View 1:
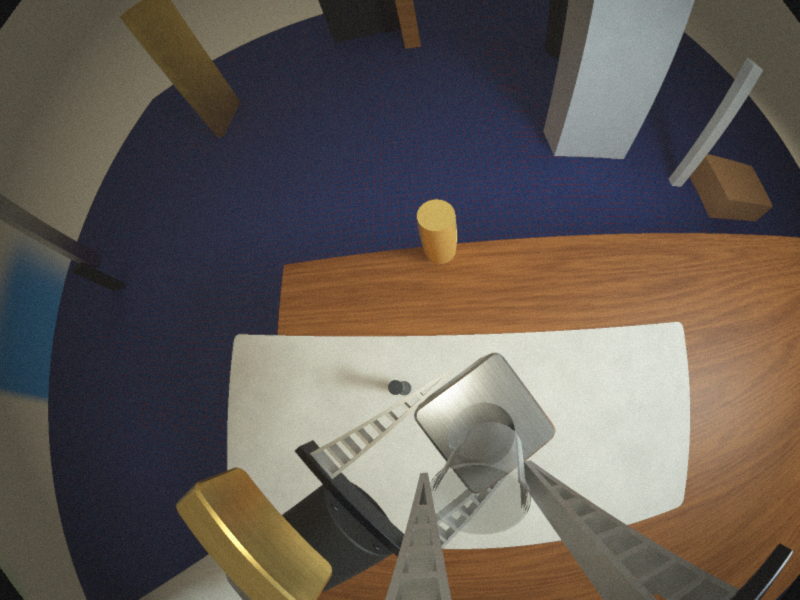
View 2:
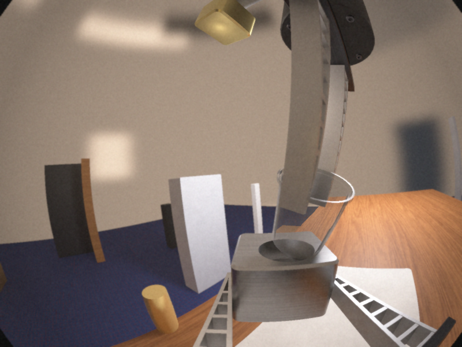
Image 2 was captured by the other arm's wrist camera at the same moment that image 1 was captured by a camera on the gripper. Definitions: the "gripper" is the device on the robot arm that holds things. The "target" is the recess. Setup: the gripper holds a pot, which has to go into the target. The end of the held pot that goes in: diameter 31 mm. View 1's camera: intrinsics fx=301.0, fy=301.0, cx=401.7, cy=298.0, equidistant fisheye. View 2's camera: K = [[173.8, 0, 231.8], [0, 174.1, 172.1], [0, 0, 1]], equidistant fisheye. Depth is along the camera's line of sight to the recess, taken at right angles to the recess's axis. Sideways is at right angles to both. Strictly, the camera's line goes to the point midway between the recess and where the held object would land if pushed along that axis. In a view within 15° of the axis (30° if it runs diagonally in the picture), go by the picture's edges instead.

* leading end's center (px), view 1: (489, 449)
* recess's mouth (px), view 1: (482, 435)
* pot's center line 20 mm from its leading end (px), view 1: (484, 474)
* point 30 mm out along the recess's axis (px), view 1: (493, 449)
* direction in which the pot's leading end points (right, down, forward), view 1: [0.35, -0.10, 0.93]
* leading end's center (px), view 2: (297, 238)
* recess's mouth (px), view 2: (286, 248)
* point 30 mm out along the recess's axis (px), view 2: (288, 199)
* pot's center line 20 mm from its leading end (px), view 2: (307, 211)
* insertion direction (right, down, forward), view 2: [0.02, 1.00, -0.02]
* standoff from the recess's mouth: 6.7 mm
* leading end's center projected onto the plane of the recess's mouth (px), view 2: (297, 249)
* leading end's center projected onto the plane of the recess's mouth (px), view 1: (487, 446)

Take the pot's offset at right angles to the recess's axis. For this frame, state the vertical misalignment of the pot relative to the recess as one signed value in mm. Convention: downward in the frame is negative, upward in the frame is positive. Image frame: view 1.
-5.7 mm

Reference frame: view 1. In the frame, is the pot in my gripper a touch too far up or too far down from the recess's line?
down

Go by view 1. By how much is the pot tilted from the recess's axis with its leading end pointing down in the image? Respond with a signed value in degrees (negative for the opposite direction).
-20

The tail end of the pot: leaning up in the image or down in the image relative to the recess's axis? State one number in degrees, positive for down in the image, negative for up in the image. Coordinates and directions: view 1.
20

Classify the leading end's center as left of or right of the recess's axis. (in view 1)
right

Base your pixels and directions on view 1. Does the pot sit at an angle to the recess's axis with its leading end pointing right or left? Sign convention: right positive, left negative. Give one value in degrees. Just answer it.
15

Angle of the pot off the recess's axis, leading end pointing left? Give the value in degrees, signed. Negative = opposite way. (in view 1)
-15
